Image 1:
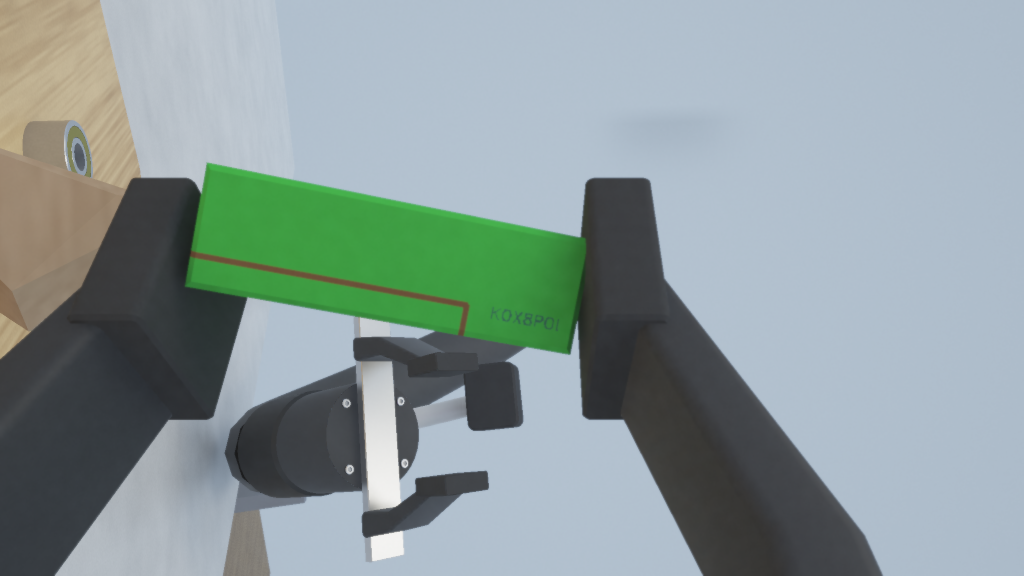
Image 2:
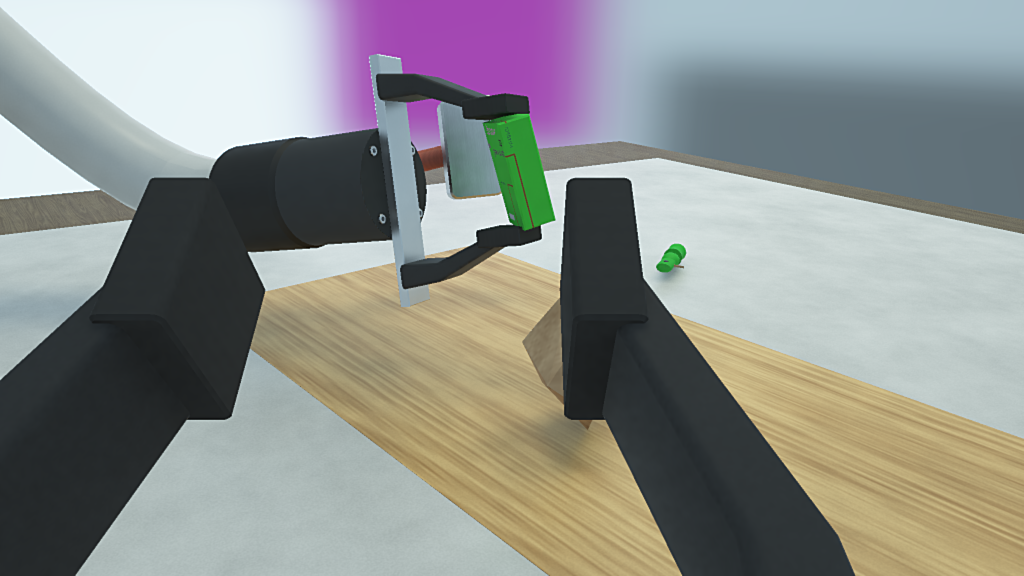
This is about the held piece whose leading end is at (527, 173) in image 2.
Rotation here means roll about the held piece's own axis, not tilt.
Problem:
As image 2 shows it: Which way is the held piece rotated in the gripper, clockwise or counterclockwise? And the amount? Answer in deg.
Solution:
counterclockwise, 11°
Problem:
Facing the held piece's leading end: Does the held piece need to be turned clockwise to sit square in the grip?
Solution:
yes
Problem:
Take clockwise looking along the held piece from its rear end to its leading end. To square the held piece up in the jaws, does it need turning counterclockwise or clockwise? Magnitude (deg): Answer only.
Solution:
counterclockwise, 11°
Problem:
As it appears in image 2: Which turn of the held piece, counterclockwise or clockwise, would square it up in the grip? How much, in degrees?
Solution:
clockwise, 11°
